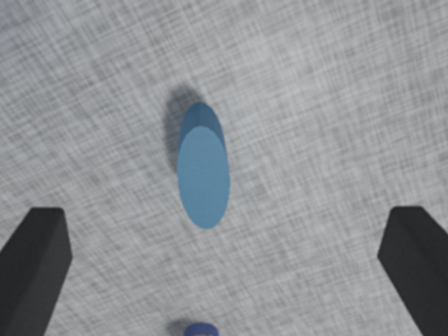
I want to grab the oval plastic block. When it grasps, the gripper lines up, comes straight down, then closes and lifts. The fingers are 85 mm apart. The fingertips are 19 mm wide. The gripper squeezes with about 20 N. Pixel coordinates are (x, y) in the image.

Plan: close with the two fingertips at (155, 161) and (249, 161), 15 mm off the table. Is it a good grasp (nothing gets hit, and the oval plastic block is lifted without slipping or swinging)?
Yes
